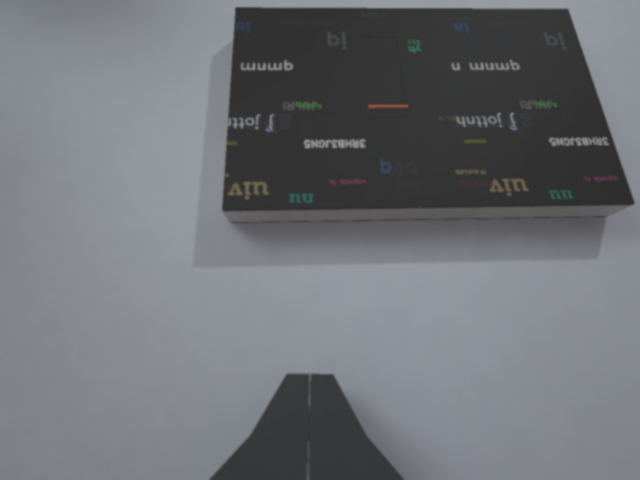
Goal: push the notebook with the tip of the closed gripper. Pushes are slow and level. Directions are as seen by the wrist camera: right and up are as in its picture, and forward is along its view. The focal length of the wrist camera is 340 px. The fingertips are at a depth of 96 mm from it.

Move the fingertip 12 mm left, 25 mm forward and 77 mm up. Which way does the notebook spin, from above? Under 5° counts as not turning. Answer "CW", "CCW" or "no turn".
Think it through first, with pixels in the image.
The push goes from (309, 386) to (279, 139).
In the image, it goes mostly up.
The center of mass is at (412, 107).
The push's line passes left of the center of mass.
Pushing up, left of the center of mass, turns it clockwise.
Answer: CW

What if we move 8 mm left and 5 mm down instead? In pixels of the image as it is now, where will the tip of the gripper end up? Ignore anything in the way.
(281, 403)
